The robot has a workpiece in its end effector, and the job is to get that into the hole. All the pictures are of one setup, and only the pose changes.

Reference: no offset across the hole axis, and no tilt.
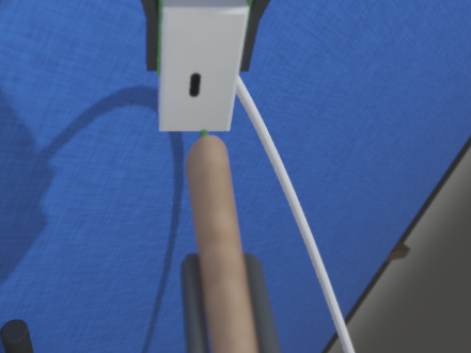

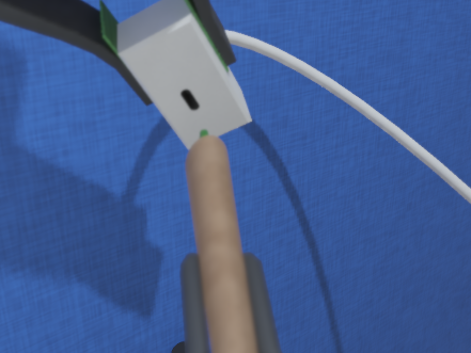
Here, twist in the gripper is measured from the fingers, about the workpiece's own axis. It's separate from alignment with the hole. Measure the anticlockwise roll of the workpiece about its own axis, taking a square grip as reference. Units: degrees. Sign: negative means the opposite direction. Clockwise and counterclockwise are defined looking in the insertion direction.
0

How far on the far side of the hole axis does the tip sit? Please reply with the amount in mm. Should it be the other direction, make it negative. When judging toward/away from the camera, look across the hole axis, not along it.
-4
